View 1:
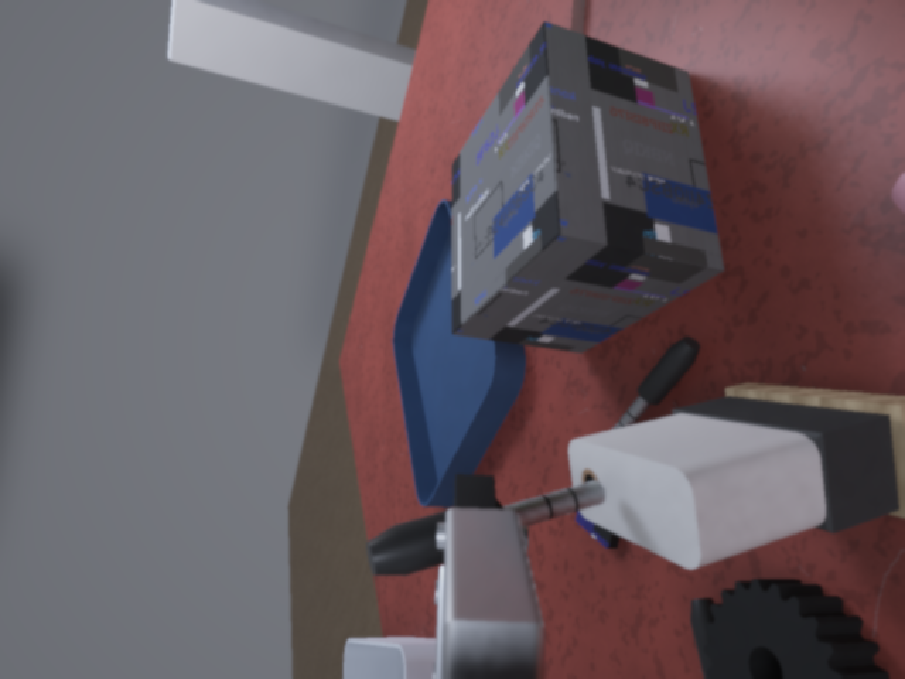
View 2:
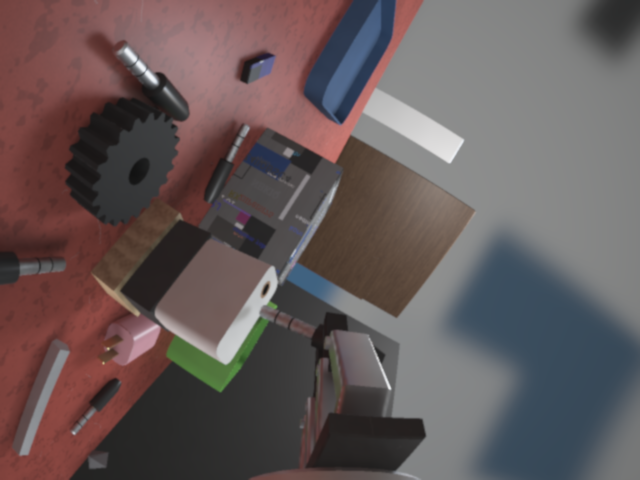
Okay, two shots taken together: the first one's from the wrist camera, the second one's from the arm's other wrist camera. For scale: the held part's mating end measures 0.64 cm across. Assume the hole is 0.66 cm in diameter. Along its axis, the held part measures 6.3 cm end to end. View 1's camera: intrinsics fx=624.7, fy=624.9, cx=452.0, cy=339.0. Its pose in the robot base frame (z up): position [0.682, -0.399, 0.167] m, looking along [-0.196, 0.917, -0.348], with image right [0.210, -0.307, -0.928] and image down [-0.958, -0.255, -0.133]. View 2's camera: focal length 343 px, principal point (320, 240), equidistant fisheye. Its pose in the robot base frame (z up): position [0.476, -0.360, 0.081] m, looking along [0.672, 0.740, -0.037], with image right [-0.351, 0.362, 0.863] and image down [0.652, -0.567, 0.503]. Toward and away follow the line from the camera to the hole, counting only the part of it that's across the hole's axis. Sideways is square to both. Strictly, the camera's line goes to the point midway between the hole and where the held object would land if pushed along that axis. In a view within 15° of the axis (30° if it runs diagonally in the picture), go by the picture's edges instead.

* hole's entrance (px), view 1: (591, 485)
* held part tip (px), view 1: (601, 491)
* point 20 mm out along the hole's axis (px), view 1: (528, 502)
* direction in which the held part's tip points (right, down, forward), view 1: [0.93, -0.17, 0.34]
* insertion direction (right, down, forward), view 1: [0.93, -0.15, 0.35]
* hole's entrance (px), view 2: (265, 289)
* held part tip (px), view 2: (261, 309)
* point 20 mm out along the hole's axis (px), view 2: (300, 305)
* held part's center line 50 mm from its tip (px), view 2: (355, 351)
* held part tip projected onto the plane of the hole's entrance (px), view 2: (255, 307)
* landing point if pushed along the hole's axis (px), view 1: (611, 488)
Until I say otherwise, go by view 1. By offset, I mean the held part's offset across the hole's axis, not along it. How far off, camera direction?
10 mm too close to the camera.
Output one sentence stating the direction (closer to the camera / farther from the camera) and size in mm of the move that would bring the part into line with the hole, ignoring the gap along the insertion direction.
Move it 10 mm farther from the camera.
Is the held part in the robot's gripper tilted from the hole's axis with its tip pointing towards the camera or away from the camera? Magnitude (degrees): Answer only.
towards, 1°
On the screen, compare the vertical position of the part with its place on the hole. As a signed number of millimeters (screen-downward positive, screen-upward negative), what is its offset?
+2 mm
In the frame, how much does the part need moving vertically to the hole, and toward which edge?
2 mm, toward the top edge
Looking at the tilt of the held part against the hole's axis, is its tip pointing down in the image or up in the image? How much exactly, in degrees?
up, 1°
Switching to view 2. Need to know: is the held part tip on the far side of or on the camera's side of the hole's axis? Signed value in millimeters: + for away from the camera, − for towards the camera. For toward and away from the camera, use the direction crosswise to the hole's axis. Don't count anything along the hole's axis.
-2
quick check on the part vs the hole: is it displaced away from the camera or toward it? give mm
toward the camera, 2 mm
